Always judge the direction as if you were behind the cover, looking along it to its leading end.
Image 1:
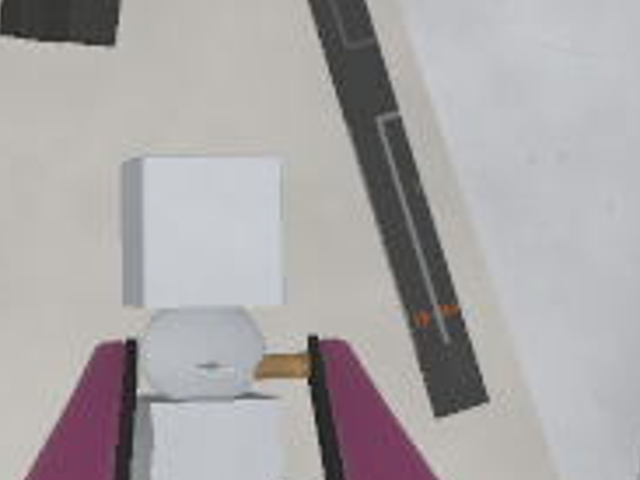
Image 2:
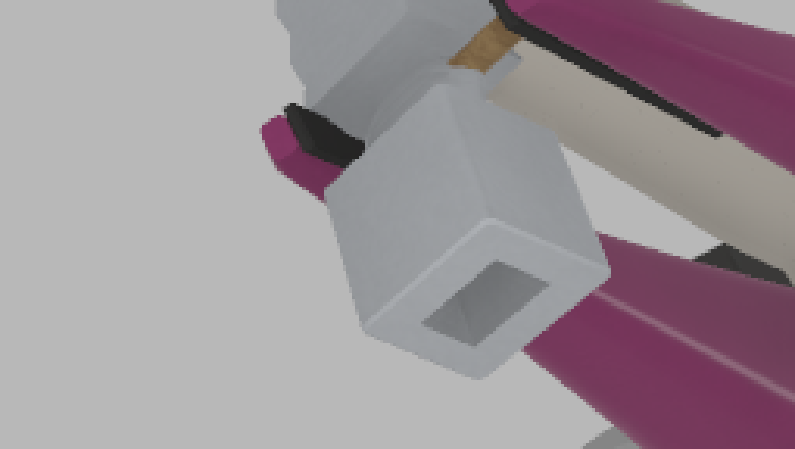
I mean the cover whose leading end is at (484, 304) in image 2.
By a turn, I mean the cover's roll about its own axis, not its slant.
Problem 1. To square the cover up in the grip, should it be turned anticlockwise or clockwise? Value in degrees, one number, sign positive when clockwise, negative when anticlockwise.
-15

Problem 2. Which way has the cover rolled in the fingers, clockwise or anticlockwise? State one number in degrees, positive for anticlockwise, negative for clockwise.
-15
